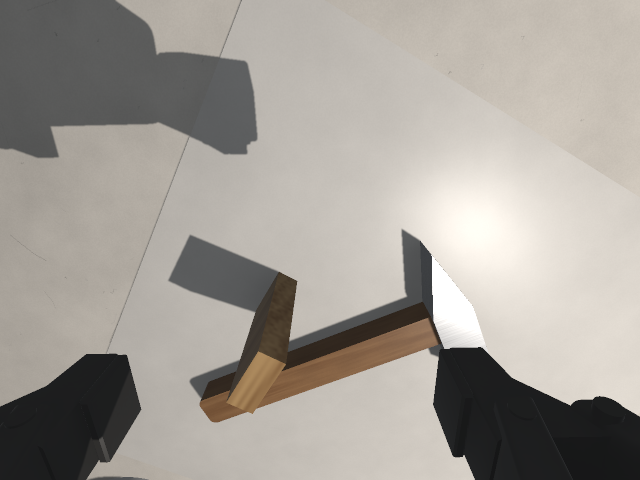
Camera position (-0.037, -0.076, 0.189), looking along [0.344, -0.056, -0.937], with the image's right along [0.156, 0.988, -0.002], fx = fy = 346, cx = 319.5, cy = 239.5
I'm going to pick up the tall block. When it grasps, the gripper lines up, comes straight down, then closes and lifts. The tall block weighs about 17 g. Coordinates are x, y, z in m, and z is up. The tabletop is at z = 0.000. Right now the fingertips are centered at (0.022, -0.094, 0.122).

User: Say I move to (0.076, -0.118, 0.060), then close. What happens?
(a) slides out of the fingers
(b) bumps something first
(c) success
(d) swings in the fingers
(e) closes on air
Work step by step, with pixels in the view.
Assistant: Open fingertips: (191, 381) and (347, 378)
Their height above the table: 0.060 m
Way in: clear.
The fingers overlap it by 0.014 m from their tips.
Width at the pads: 0.020 m
Once gripped, the pads press on it head-on.
Weight: about 17 g
Center of mass: (267, 331), 0.010 m horizontally from the middle of where it's gripped
The pads can hold that.
Answer: c
